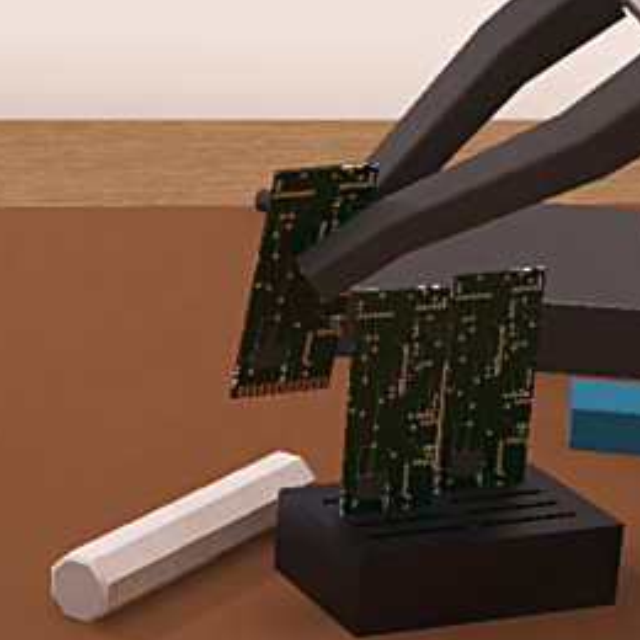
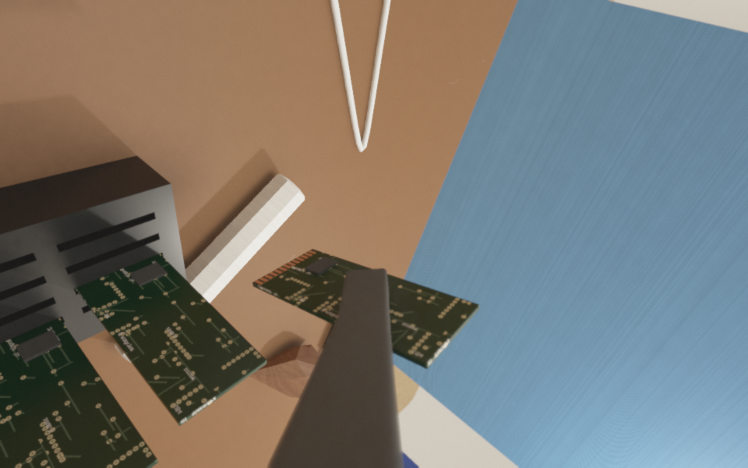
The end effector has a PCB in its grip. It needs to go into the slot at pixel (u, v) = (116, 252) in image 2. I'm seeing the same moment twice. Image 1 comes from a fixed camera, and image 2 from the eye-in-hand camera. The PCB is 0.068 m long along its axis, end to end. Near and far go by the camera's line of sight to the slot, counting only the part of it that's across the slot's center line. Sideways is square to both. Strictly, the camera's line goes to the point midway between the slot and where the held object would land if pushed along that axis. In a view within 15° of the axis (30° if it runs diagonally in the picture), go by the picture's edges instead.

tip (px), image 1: (278, 392)
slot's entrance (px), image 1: (400, 520)
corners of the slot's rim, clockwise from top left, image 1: (350, 523), (445, 513), (450, 516), (355, 527)
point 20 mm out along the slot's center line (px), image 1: (406, 450)
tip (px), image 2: (284, 266)
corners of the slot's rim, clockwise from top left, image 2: (65, 267), (158, 232), (159, 239), (67, 274)
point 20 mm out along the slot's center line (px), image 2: (146, 285)
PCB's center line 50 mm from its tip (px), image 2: (399, 311)
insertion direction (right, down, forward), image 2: [-0.75, -0.49, 0.44]
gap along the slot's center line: 39.2 mm
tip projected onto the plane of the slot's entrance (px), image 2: (220, 214)
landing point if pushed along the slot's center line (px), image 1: (269, 534)
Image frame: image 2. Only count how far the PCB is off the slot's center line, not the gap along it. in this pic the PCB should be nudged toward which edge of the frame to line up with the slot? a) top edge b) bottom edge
b
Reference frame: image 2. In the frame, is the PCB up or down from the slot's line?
It's up from the line in the frame.
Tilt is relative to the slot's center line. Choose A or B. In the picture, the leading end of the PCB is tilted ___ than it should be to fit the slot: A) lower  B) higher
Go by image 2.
A
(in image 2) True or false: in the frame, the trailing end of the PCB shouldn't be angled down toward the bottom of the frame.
False
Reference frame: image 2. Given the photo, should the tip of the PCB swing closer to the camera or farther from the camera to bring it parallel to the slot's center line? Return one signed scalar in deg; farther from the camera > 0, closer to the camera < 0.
-16
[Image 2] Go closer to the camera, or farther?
Closer.
